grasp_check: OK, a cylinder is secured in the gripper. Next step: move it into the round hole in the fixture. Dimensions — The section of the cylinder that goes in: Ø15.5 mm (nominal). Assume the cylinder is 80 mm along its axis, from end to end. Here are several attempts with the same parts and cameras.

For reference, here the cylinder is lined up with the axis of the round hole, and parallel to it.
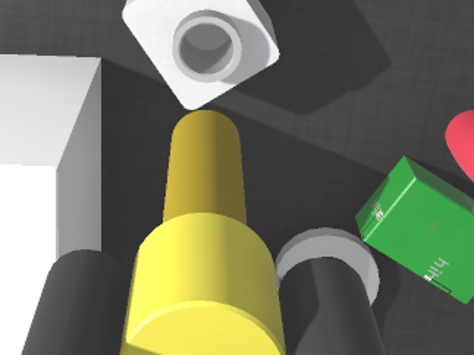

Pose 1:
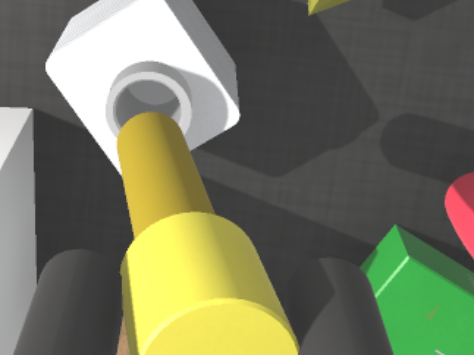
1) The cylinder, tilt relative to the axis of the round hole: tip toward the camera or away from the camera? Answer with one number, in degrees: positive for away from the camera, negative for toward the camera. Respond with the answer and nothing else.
+3

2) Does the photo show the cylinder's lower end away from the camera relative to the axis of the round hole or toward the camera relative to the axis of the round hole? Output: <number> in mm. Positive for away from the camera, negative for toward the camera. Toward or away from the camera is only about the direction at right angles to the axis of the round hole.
+0.7

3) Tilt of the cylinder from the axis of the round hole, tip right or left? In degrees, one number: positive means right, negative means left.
-10

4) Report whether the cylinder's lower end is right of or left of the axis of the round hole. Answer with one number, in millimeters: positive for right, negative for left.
+1.5
